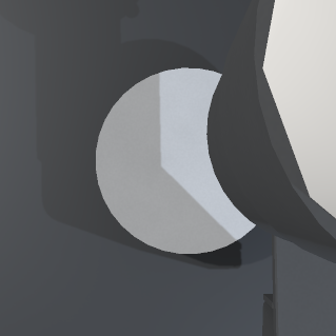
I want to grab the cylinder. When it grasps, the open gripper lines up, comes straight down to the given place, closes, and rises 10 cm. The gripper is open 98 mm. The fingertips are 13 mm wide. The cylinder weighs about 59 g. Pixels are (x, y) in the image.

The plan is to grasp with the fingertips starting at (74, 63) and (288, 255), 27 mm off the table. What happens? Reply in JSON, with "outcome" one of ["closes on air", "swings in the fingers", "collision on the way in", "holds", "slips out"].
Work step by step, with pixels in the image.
Way in: clear.
Between the pads: nothing. They close 7 mm short of it.
Answer: {"outcome": "closes on air"}
